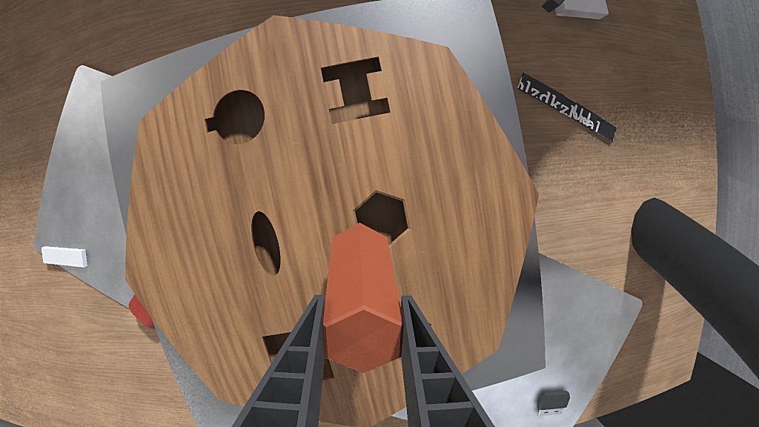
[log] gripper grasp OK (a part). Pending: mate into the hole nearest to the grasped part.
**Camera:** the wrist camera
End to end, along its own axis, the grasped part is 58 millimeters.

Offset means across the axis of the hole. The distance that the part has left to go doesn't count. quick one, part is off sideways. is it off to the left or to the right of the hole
to the left
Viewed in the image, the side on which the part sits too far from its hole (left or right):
Left
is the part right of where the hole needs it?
no
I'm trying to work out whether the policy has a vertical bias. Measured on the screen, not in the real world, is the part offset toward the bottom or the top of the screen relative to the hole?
Bottom
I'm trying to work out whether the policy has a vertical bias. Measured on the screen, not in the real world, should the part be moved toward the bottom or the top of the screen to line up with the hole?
Top
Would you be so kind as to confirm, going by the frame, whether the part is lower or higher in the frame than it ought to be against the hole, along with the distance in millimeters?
Lower, 9.7 mm
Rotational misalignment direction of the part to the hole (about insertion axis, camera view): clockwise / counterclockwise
clockwise
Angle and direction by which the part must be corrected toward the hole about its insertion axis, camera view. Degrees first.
12° counterclockwise
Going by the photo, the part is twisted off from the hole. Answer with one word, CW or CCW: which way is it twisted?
CW
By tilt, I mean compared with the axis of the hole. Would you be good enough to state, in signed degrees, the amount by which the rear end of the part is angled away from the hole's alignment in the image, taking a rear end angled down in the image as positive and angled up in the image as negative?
+14°
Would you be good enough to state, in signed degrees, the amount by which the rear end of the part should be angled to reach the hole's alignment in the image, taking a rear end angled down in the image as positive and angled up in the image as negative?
-14°
